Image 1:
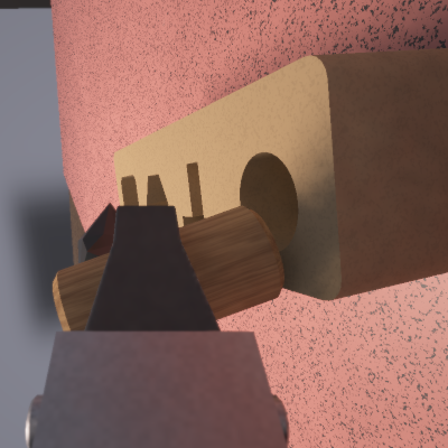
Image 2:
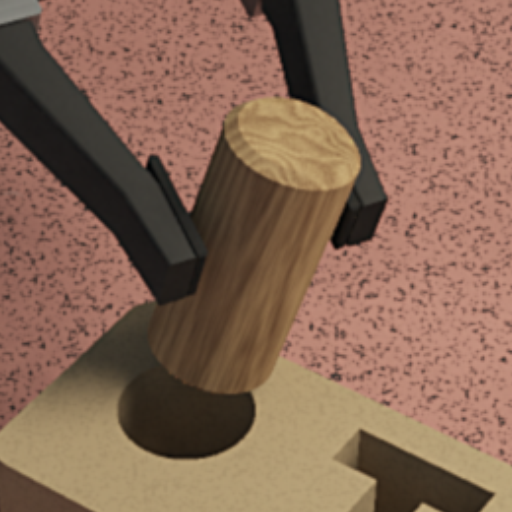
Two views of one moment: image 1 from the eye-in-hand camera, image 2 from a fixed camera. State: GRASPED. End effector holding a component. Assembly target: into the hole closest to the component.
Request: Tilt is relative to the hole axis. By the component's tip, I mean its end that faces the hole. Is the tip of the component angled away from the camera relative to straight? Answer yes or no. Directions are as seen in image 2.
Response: no
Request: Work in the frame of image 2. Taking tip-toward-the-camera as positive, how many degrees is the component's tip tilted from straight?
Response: 3 degrees
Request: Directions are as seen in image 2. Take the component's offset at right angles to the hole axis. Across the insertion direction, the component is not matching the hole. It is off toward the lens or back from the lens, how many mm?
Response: Back from the lens, 11.3 mm.
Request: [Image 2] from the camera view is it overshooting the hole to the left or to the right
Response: to the right
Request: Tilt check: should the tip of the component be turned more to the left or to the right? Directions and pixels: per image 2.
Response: right
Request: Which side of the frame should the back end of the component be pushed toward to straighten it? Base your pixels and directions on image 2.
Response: Left
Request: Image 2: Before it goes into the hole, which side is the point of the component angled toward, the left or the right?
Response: It's angled toward the left.
